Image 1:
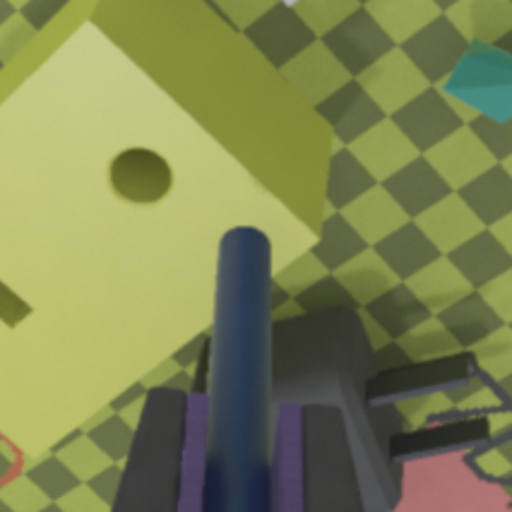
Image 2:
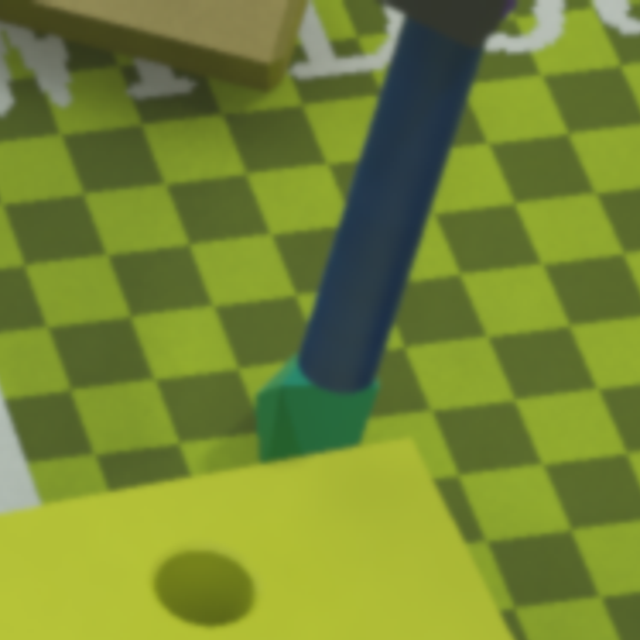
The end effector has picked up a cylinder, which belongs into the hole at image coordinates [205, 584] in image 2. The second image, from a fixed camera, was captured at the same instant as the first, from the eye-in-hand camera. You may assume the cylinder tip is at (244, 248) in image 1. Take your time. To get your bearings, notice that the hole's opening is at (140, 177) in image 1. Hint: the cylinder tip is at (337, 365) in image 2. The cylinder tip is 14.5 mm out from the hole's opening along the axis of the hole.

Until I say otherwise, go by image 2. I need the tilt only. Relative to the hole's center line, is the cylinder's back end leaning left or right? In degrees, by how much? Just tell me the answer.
1 degree right

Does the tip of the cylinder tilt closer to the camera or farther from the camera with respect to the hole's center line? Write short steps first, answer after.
If it were straight, the cylinder would be seen about 45° from end-on
It's seen about 50° from end-on
Its back end leans 50 - 45 = 5° farther from the camera, so its tip points closer to the camera
Final answer: closer

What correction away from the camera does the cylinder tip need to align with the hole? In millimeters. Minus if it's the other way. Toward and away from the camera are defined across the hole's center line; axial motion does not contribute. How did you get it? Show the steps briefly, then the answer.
Image 2: tip at (337, 365), hole at (205, 584)
Image 1: tip at (244, 248), hole at (140, 177)
Let g be the gap along the axis, d the offset away from image 2's camera, and s the offset to the right in image 2
s ≈ 6.1 mm
In image 2 it looks 21.5 mm out along the axis: 0.67 g + 0.74 d - 0.01 s = 21.5
In image 1 it looks 4.1 mm out along the axis: 0.49 g - 0.47 d + 0.73 s = 4.1
Solving: g = 14.6 mm, d = 15.9 mm
Final answer: -15.9
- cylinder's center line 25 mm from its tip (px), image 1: (240, 356)
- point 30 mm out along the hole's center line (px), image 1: (99, 286)
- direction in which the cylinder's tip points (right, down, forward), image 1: [0.11, -0.49, 0.86]
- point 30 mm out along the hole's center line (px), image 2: (268, 352)
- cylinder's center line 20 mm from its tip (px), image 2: (392, 193)
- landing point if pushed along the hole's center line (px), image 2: (305, 475)
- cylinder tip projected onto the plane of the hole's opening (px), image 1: (255, 197)
